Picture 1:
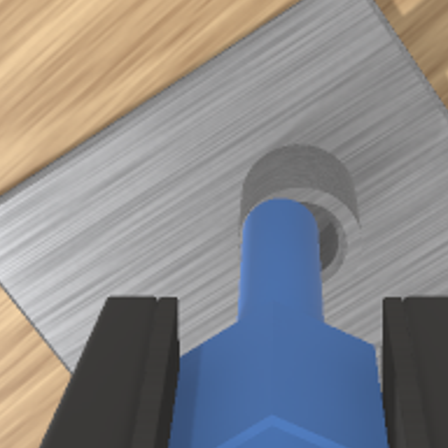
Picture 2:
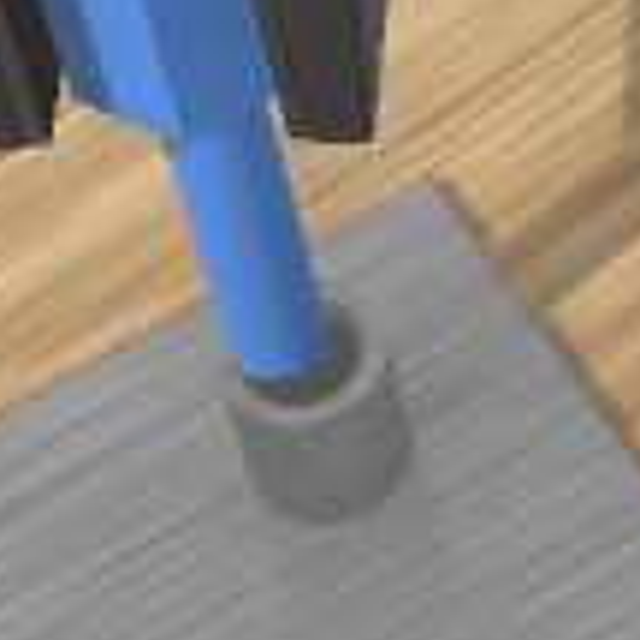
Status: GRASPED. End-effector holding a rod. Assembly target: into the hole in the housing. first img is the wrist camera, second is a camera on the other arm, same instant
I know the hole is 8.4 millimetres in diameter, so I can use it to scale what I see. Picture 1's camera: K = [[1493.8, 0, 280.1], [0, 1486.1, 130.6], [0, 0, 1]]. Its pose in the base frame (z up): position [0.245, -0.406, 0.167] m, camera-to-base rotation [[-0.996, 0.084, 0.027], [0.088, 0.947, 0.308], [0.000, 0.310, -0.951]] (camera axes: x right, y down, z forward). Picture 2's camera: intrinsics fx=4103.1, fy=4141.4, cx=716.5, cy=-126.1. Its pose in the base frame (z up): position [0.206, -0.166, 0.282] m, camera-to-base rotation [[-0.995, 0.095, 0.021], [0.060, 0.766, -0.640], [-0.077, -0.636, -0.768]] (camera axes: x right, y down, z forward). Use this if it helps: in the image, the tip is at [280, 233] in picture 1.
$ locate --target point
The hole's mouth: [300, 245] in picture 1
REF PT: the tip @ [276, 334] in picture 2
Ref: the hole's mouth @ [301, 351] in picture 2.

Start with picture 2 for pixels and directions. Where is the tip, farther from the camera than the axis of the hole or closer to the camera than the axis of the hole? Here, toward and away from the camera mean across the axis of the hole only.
Farther
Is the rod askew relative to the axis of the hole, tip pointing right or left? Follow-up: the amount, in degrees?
0°
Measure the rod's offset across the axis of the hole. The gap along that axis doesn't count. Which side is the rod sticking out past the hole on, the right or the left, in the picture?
left
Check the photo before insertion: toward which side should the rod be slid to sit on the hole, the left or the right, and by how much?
The right, 1.5 mm
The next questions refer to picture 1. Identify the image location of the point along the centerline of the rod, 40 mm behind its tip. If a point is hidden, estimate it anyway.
[280, 414]
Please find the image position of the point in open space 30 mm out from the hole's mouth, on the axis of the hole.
[304, 373]
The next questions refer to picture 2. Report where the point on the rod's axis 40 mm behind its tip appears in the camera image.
[185, 18]
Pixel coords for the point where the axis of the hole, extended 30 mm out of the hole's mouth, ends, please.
[237, 120]
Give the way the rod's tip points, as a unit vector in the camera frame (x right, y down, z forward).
[0.08, 0.64, 0.77]
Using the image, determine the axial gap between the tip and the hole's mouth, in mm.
0.2 mm
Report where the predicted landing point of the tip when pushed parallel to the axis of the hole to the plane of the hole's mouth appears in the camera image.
[276, 335]
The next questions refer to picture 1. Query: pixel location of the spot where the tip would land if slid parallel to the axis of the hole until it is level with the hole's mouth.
[280, 232]
